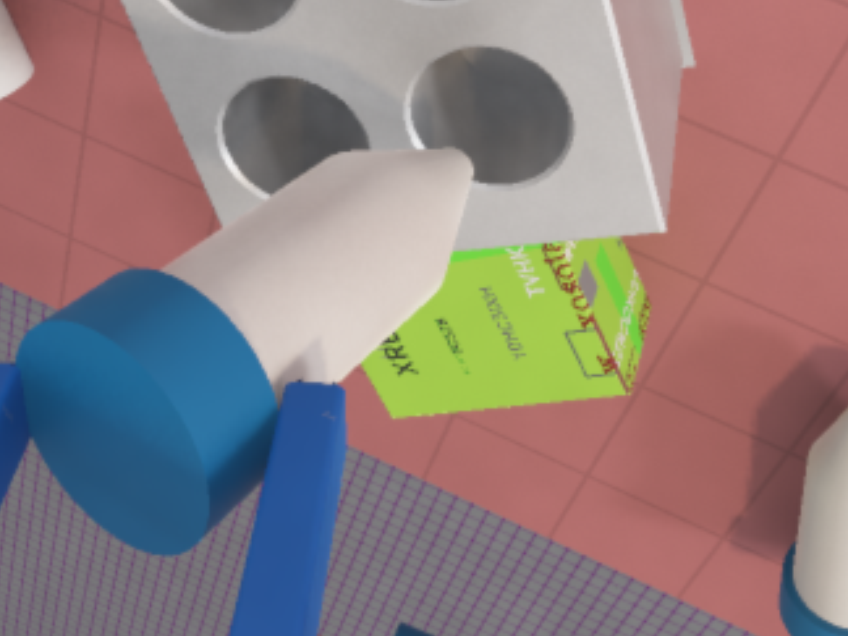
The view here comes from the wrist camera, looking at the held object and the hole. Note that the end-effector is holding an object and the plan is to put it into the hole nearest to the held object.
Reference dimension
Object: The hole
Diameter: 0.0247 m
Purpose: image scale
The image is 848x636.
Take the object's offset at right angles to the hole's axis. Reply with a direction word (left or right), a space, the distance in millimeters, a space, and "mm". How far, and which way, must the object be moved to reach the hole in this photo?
right 2 mm
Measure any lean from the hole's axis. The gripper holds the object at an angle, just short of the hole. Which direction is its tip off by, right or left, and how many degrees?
Right, 21 degrees
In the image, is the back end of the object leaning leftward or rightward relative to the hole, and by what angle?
Leftward, 21°
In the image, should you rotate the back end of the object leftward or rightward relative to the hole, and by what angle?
Rightward, 21°
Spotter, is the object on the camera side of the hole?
No
